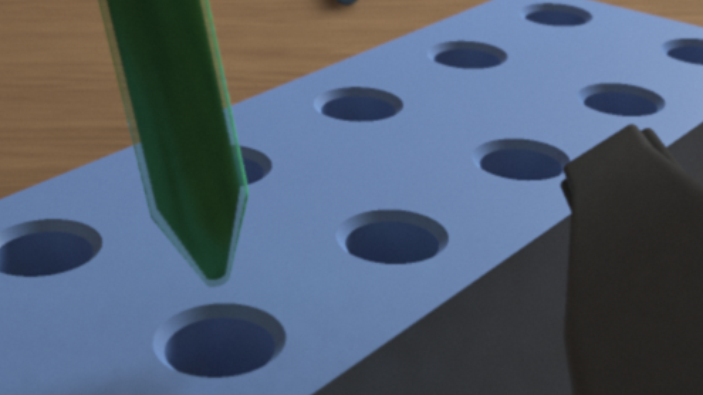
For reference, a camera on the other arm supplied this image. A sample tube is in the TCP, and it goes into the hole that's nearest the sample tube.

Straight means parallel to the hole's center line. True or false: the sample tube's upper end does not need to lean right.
false
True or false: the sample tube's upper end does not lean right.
true
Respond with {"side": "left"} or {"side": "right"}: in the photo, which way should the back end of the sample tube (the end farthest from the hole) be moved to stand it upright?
{"side": "right"}
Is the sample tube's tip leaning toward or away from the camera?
It's leaning toward the camera.
